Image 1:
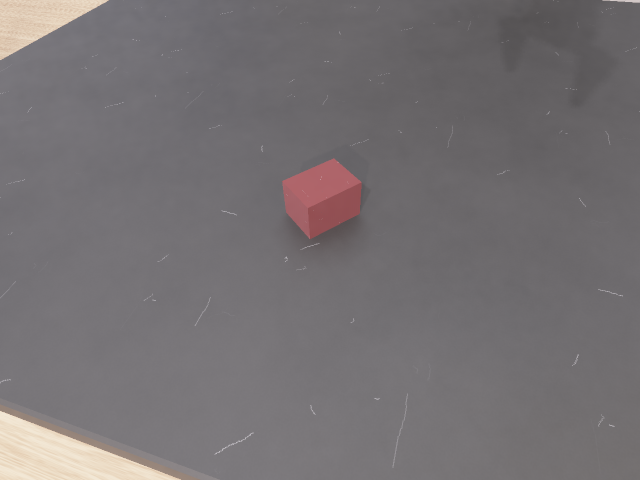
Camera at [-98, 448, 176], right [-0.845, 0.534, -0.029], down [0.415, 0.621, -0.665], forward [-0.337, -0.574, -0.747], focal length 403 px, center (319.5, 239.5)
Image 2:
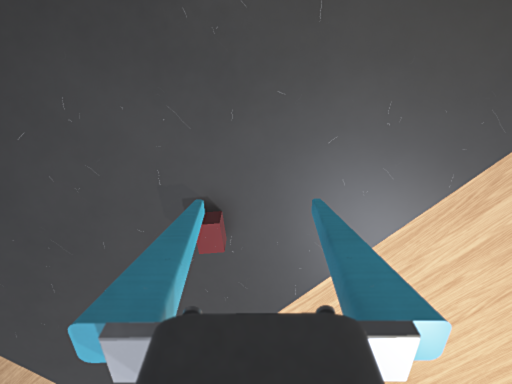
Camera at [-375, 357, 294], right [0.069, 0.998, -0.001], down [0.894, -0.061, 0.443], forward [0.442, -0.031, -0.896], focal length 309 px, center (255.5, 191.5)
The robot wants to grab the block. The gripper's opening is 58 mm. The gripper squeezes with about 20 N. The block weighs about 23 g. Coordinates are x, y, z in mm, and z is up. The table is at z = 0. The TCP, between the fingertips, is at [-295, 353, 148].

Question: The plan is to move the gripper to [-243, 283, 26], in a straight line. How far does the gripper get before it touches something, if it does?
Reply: All the way

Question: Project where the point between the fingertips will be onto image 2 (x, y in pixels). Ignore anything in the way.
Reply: [189, 195]

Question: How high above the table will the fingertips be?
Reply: 26 mm

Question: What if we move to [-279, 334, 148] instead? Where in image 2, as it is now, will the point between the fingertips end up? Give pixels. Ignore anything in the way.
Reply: [227, 232]

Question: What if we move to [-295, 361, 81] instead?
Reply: [269, 160]

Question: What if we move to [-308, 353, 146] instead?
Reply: [256, 181]

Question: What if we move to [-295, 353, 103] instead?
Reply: [257, 173]
